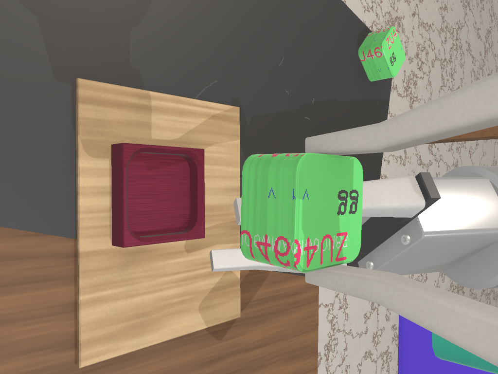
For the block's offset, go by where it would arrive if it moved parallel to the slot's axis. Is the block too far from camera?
No
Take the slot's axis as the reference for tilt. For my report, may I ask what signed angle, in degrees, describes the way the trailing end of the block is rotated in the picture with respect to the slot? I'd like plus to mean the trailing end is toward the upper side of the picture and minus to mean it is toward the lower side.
-2°
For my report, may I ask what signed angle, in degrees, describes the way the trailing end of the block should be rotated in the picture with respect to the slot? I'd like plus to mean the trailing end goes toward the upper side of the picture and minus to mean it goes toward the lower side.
+2°
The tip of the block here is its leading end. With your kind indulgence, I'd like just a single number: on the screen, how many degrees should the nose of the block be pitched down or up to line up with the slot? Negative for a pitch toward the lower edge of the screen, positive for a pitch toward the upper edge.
-2°
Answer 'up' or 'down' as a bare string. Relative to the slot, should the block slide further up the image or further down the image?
up
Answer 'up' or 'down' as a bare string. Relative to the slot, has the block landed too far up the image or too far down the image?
down
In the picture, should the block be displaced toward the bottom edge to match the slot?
No
